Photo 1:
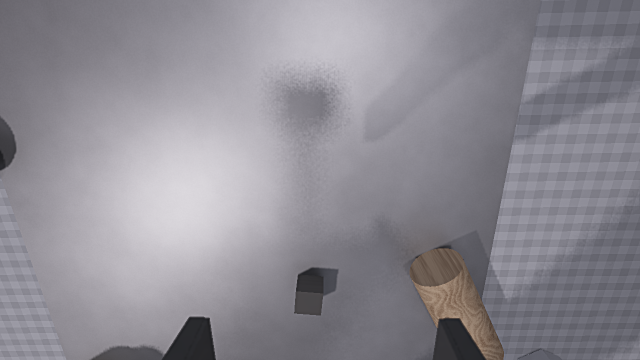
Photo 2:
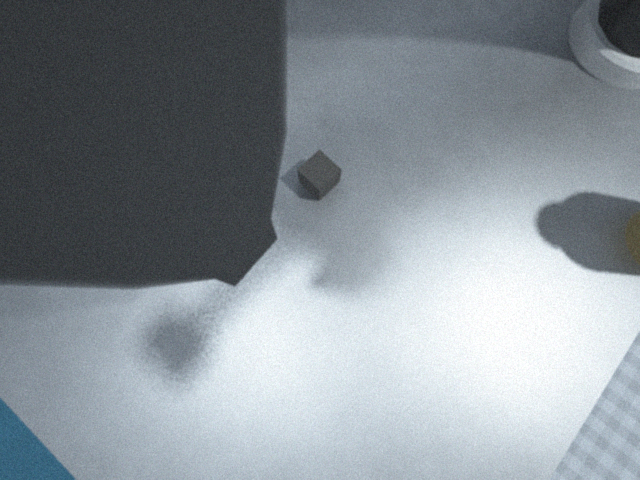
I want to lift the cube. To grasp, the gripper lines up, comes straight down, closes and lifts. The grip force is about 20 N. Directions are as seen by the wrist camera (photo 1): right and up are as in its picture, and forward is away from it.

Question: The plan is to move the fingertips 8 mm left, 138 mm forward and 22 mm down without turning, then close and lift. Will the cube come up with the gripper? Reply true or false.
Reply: true
